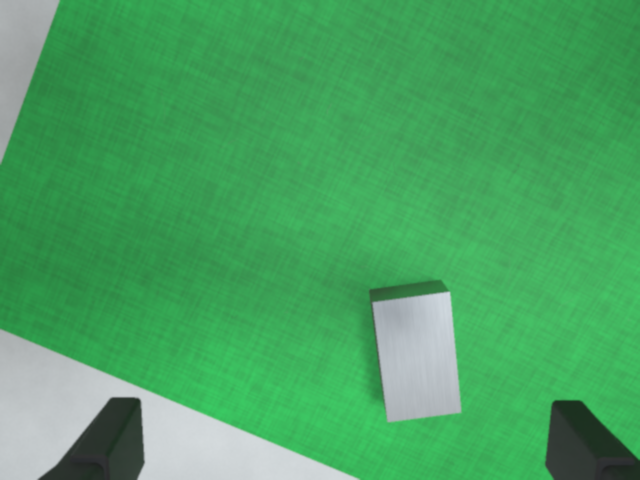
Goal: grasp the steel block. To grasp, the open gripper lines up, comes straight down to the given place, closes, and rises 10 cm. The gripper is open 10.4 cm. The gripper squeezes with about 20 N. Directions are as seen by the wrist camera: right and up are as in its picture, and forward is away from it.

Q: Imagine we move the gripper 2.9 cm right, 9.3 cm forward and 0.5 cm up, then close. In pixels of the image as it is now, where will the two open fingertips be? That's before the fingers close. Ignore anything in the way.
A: [280, 348] and [533, 350]

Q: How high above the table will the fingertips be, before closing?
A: 0.8 cm

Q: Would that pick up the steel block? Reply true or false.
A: true

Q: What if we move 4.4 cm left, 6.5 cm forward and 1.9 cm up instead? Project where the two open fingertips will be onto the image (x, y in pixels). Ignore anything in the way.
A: [72, 322] and [359, 325]

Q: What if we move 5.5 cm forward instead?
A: [189, 381] and [488, 383]

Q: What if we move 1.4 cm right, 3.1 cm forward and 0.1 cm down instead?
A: [217, 403] and [554, 405]
